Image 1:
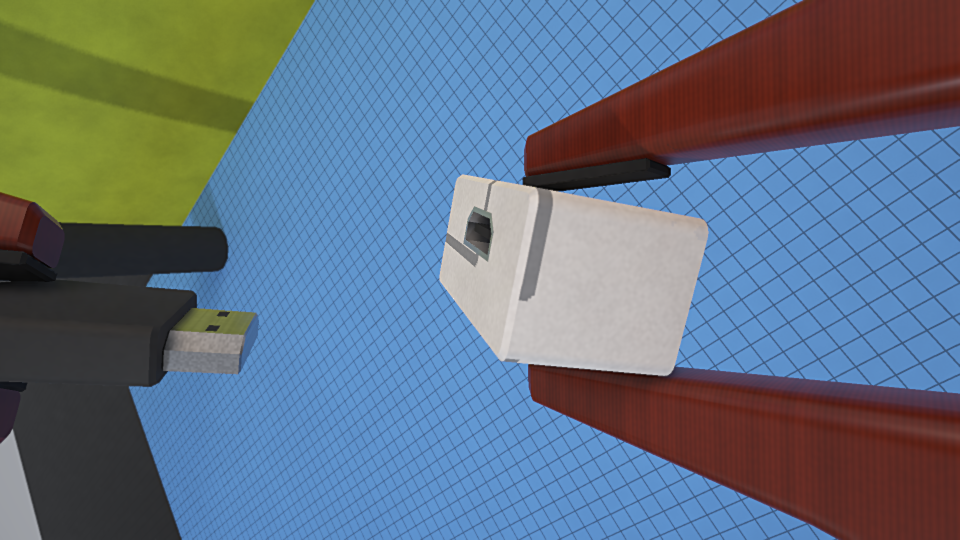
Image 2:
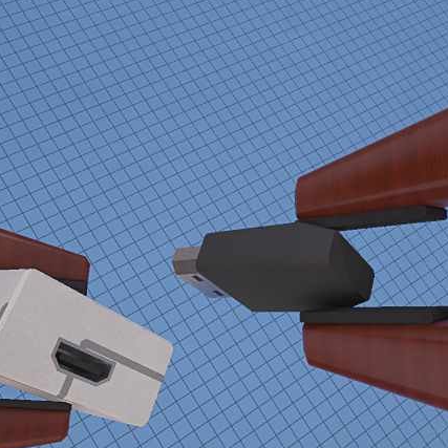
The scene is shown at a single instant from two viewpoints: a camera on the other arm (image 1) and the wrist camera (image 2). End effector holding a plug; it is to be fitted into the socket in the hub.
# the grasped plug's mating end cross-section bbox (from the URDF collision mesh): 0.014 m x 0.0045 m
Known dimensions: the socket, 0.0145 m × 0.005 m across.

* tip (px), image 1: (251,338)
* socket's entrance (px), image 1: (478,230)
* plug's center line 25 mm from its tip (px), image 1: (38,325)
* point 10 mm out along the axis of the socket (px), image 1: (414,220)
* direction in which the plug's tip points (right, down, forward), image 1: [0.96, 0.10, 0.26]
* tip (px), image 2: (195,276)
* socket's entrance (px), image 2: (83,364)
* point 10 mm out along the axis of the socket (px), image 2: (110,368)
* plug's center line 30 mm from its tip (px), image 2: (328,268)
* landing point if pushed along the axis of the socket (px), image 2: (103,278)
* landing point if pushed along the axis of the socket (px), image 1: (461,357)
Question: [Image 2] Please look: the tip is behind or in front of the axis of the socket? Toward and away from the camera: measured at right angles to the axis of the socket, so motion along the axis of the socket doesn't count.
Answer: behind
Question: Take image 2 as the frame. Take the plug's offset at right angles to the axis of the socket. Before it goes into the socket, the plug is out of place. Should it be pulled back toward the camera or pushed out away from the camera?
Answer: Pulled back
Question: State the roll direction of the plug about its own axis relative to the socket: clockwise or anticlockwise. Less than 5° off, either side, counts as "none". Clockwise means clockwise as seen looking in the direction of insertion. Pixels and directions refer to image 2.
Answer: none
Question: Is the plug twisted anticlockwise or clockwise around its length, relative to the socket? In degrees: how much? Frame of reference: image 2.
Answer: clockwise, 1°
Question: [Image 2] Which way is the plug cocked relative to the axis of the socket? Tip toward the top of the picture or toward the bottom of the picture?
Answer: down
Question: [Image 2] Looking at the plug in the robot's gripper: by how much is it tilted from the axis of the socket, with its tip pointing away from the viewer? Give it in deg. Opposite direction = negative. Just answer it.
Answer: -1
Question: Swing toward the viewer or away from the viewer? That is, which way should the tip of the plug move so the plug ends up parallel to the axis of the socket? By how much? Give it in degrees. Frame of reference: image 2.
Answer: away, 1°
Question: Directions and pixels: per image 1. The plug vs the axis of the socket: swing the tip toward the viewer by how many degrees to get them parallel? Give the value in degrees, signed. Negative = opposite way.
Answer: -1
